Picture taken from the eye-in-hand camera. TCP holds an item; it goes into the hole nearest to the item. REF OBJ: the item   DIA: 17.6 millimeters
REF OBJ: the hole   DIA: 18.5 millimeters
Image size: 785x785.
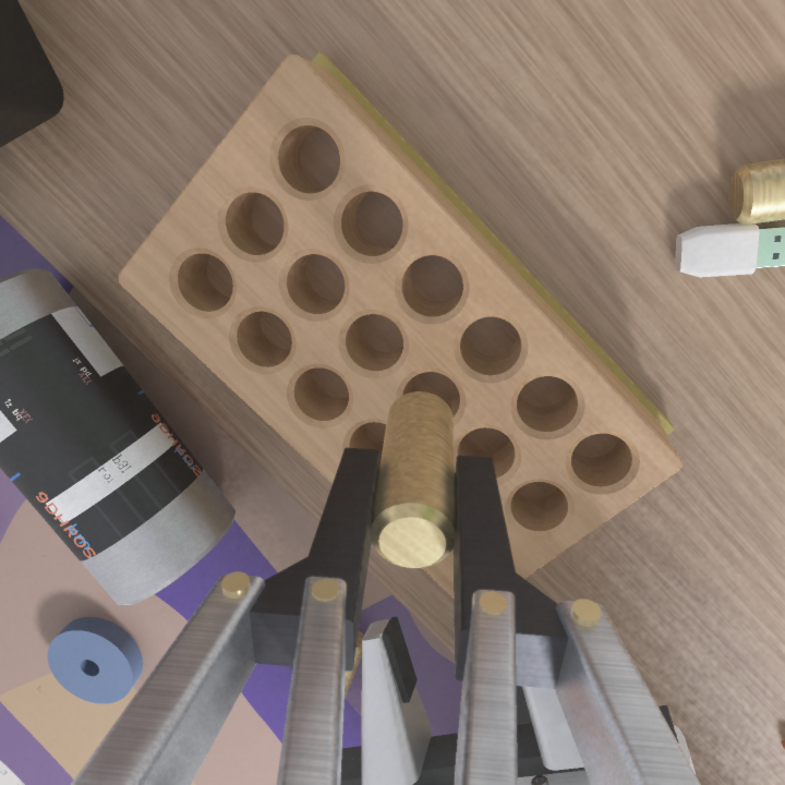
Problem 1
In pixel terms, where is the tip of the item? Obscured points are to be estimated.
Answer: (420, 416)

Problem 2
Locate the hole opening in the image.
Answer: (430, 401)

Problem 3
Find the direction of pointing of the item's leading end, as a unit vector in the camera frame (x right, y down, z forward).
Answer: [0.07, -0.50, 0.86]

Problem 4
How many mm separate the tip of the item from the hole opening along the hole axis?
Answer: 29.5 mm

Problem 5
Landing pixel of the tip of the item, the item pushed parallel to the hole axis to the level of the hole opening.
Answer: (431, 381)

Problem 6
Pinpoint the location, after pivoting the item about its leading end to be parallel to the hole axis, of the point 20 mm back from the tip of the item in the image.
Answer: (410, 447)

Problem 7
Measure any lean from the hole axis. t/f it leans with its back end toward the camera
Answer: false

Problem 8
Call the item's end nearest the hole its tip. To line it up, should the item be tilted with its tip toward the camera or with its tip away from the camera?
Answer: Tilt it 8.2° with its tip away from the camera.

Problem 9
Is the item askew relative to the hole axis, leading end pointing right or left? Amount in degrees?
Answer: 7.0 deg left

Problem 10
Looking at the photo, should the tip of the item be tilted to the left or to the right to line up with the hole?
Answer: To the right.

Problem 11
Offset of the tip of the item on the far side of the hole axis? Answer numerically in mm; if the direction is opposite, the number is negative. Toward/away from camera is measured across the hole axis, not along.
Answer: -6.5

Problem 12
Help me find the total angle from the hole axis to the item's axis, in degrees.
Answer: 10.7
